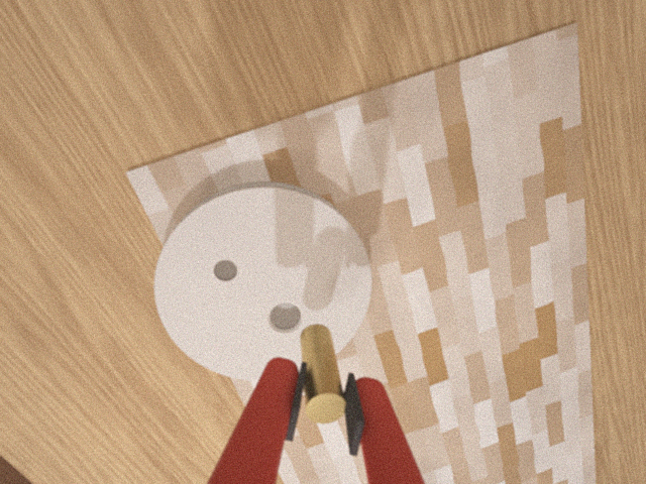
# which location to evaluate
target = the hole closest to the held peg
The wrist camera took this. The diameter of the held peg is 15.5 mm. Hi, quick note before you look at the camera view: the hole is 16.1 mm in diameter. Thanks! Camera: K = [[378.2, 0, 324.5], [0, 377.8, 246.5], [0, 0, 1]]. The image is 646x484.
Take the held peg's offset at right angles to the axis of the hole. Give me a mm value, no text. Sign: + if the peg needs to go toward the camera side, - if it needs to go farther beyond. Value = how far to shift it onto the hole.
3.2
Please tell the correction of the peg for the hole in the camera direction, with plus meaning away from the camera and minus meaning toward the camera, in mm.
-3.2 mm
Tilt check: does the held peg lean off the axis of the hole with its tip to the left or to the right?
Right
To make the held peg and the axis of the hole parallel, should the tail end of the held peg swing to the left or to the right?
Right
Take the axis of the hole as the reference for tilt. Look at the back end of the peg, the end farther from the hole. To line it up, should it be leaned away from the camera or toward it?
Toward it
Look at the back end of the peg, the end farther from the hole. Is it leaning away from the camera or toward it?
Away
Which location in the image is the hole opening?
(285, 317)
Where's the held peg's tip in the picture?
(315, 337)
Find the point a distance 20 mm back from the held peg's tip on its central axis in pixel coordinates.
(319, 366)
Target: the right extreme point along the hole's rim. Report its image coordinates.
(301, 314)
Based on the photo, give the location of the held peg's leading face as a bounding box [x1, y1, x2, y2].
[299, 323, 331, 350]
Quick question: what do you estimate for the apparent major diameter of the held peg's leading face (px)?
32
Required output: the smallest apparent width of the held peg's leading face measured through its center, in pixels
26
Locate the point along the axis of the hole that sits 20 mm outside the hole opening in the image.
(288, 339)
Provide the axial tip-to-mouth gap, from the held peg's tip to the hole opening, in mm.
17.9
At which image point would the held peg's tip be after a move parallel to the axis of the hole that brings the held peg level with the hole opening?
(311, 318)
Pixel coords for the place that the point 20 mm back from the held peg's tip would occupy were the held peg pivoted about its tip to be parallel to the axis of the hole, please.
(321, 363)
